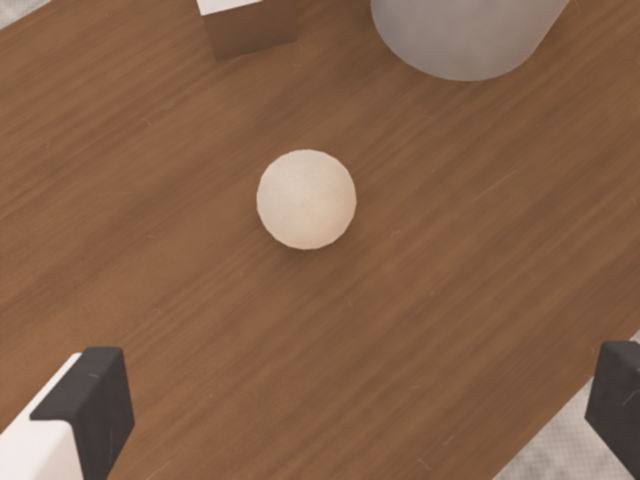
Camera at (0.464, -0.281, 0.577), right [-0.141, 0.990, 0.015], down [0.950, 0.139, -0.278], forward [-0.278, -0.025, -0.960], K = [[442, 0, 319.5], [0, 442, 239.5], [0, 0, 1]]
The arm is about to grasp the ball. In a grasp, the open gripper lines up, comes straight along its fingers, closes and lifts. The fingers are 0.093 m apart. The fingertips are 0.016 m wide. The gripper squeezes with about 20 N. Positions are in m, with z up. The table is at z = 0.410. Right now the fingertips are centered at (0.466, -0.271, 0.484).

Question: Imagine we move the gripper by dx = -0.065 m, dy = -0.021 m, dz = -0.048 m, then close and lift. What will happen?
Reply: It's held firmly, and lifts cleanly.
